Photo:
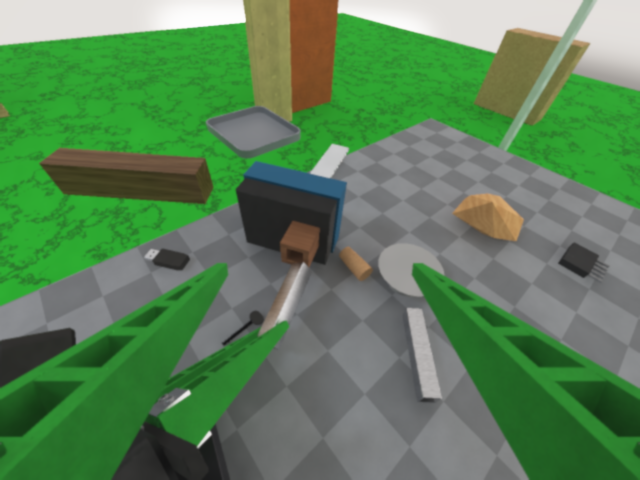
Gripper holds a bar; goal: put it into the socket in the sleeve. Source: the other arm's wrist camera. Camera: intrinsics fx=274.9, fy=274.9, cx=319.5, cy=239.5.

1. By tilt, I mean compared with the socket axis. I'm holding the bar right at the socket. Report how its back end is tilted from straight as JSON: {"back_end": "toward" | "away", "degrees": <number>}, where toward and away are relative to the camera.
{"back_end": "away", "degrees": 8}
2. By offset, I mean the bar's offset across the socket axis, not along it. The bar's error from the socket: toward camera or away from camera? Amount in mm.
Away from camera, 6.0 mm.
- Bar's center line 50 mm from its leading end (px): [279, 316]
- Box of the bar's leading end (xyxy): [291, 262, 312, 272]
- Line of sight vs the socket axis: 55°
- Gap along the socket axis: 3.0 mm
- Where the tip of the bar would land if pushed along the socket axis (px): [303, 265]
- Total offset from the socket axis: 12.3 mm
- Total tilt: 8°
